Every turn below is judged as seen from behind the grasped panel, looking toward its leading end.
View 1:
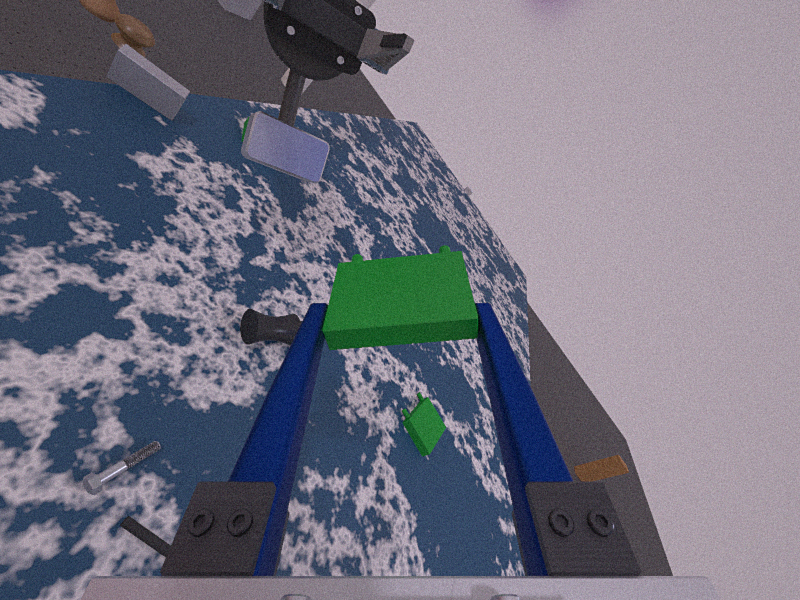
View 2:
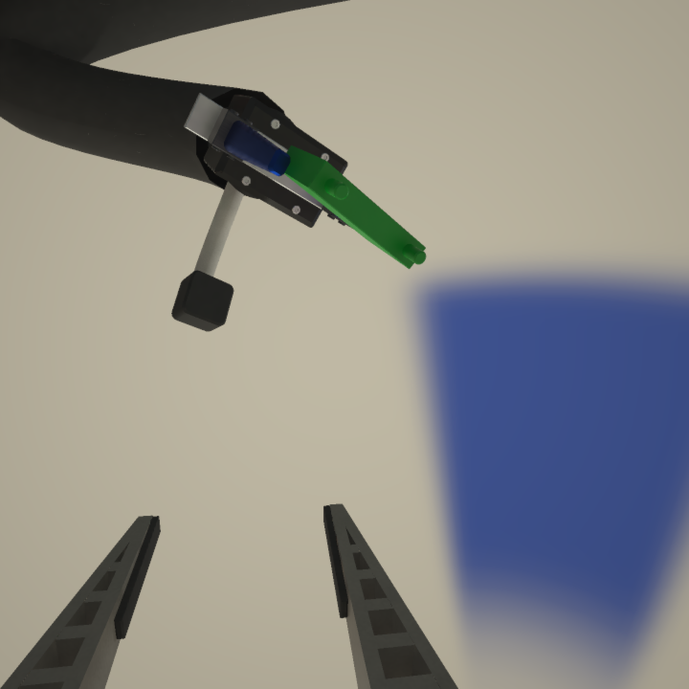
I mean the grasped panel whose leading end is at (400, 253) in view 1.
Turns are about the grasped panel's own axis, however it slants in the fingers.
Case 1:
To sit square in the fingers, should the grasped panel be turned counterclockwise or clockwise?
Clockwise

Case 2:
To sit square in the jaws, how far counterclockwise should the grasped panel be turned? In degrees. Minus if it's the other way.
-7
